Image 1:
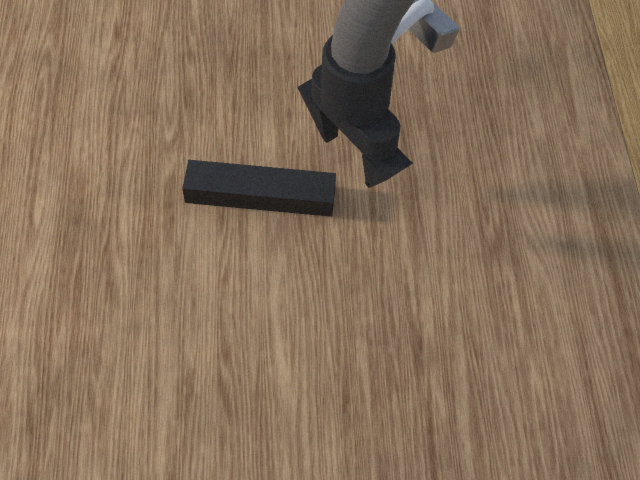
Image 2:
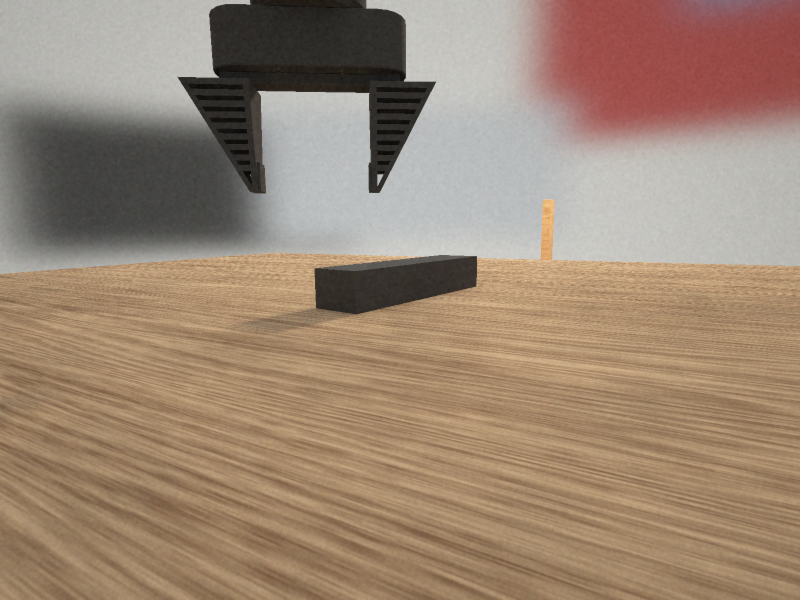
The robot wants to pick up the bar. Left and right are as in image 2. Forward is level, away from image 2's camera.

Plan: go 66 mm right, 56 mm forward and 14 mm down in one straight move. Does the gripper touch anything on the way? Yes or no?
No
